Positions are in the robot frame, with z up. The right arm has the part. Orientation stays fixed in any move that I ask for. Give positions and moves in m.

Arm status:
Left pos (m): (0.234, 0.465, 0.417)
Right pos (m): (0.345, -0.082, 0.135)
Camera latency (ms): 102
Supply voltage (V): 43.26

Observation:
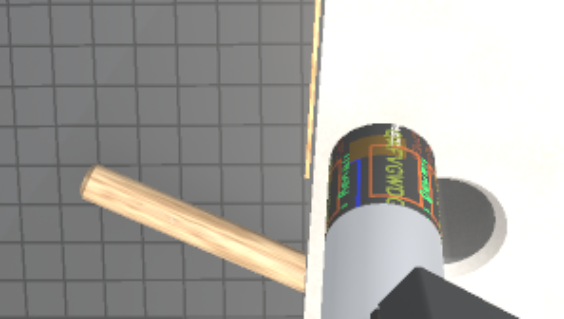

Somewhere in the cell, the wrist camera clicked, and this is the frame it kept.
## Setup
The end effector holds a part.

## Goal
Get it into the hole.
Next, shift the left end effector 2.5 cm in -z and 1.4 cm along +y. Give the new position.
(0.234, 0.479, 0.392)
